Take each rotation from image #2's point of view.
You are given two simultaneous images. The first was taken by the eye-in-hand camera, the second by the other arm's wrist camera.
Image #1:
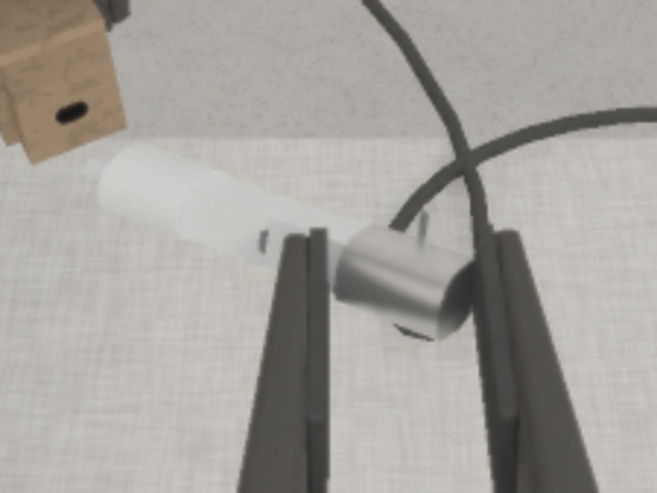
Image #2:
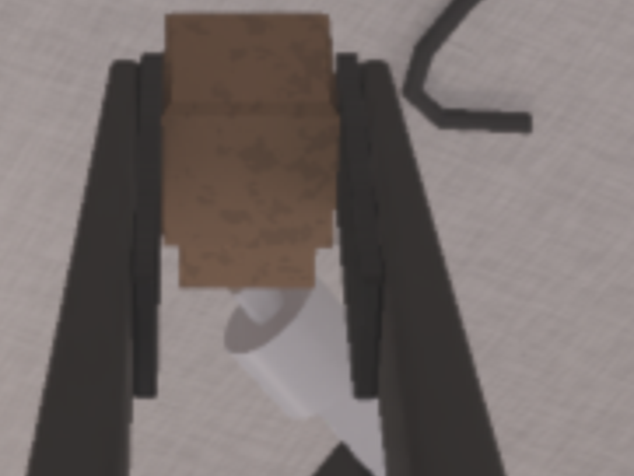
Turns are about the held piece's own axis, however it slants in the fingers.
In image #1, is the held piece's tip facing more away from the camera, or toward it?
away
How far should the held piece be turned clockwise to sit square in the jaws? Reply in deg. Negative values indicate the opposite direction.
20.6
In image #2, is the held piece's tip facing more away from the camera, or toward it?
toward
